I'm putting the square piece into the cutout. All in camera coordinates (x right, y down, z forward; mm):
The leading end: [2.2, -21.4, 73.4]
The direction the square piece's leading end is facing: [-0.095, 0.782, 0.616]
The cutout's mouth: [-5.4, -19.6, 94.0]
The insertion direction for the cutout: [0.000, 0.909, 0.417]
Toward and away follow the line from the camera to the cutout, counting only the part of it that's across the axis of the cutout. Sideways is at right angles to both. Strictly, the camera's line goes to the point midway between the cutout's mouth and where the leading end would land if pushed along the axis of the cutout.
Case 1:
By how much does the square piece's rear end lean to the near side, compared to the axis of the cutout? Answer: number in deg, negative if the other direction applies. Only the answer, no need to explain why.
14

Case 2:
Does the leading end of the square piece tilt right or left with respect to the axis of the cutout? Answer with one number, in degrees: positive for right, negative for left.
-5

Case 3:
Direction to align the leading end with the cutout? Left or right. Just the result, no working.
left

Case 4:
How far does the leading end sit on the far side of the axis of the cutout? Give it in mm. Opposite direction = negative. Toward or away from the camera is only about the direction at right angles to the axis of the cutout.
-18.0
